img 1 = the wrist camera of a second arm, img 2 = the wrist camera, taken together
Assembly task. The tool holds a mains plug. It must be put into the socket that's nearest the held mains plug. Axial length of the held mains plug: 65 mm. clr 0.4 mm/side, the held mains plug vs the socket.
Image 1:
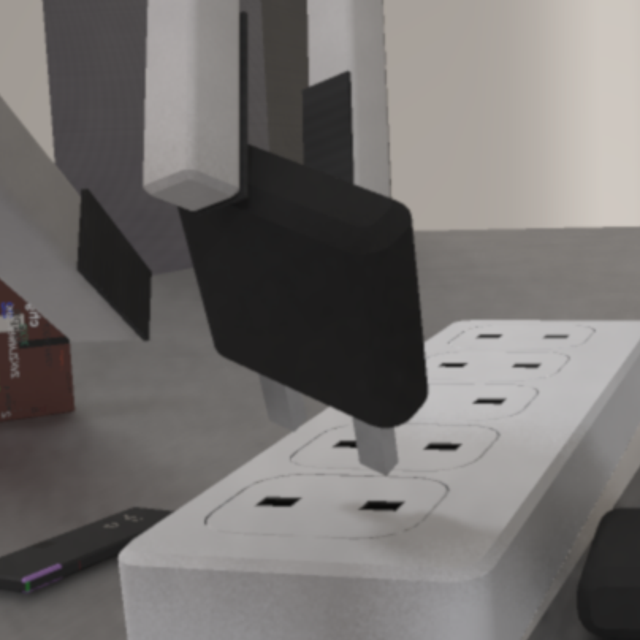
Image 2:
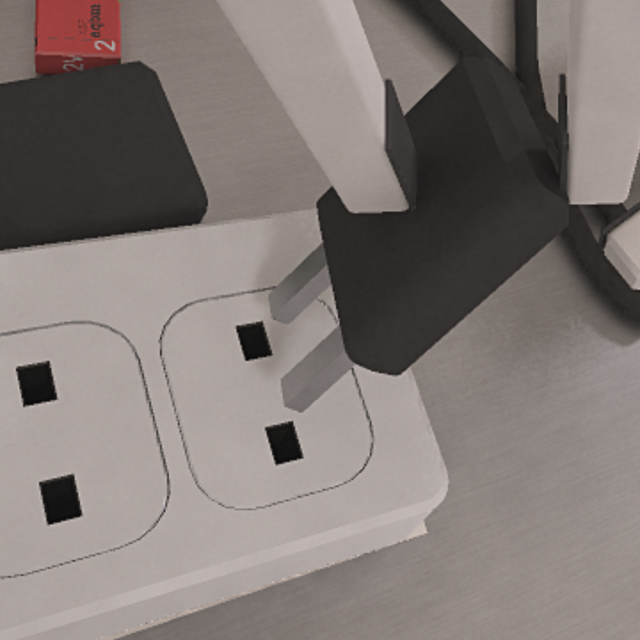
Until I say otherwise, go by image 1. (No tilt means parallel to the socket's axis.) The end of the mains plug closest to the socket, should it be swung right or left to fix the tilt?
It should be swung left.
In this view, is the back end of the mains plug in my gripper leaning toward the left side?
Yes
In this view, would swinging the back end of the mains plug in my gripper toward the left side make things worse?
Yes
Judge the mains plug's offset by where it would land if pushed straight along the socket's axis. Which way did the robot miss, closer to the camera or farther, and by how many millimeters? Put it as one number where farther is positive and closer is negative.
-1.4 mm
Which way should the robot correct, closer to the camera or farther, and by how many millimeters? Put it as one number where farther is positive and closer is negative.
+1.4 mm
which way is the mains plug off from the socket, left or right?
right
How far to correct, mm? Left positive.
1.6 mm
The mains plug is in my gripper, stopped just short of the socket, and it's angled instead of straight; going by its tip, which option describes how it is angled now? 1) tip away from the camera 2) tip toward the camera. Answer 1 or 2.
1
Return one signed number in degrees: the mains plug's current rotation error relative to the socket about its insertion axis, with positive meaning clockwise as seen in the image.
17
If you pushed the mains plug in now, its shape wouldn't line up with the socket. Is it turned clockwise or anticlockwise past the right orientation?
It's turned clockwise past it.
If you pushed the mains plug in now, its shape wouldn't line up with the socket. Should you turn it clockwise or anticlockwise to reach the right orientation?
Turn it anticlockwise.
